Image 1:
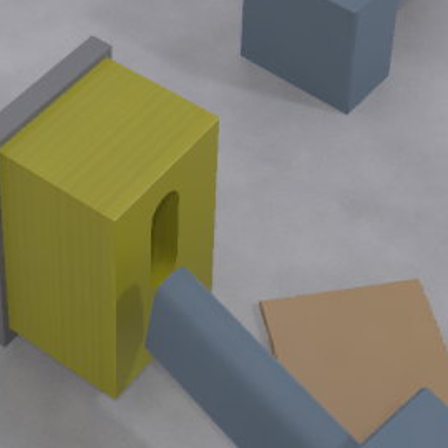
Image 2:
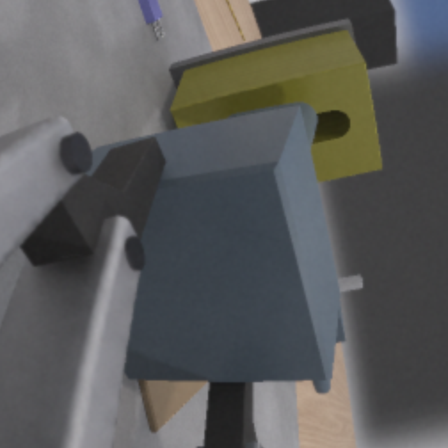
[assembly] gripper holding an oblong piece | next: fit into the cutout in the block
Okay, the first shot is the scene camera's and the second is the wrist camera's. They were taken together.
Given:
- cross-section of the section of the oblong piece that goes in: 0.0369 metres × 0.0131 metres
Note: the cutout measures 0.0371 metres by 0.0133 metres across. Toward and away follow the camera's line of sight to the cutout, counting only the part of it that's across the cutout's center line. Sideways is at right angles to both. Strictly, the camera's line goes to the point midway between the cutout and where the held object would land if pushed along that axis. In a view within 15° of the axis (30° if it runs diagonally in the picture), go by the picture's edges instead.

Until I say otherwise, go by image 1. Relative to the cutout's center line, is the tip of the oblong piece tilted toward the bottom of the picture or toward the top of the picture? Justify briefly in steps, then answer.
Tip at [165, 309]
50 mm back along its center line: [288, 436]
If it were straight, that would be at [311, 400]
The difference has a component of 43.3 px toward the bottom of the picture
At about 3.82 px/mm, that's 43.3 / 3.82 = 11.3 mm
Its tail end leans asin(11.3 / 50) = 13° that way, so its tip points toward the top of the picture
Answer: up
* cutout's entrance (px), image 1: [164, 239]
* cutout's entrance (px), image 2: [305, 131]
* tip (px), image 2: [269, 124]
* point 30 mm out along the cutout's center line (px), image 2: [312, 172]
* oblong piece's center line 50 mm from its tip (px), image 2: [239, 184]
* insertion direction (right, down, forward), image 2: [0.02, -0.64, 0.77]
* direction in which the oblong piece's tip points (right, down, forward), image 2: [0.21, -0.52, 0.83]
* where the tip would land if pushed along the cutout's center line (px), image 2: [268, 112]
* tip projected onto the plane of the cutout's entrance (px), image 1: [140, 292]
